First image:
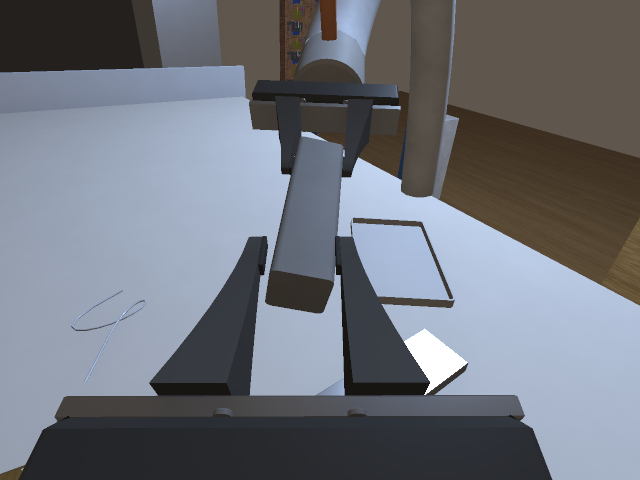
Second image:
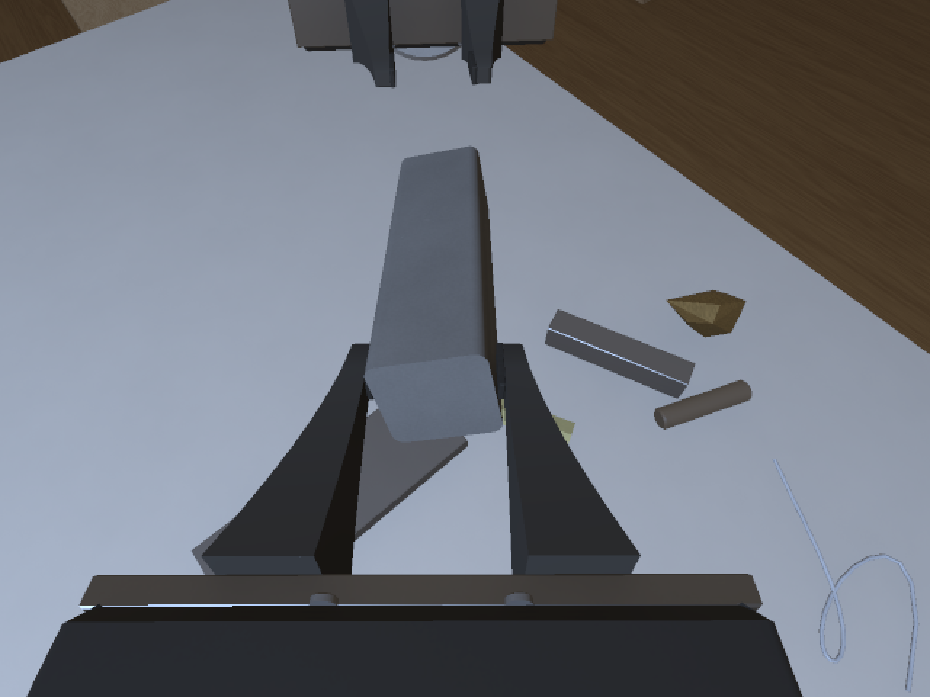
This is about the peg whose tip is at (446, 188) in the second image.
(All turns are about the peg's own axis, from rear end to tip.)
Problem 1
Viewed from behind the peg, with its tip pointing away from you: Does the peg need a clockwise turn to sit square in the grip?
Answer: yes
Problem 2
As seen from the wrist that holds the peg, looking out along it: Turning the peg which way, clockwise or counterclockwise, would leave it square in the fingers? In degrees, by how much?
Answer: 11.1° clockwise
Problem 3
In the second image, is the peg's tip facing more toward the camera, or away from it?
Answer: away
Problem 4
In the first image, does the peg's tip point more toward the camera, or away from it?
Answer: toward
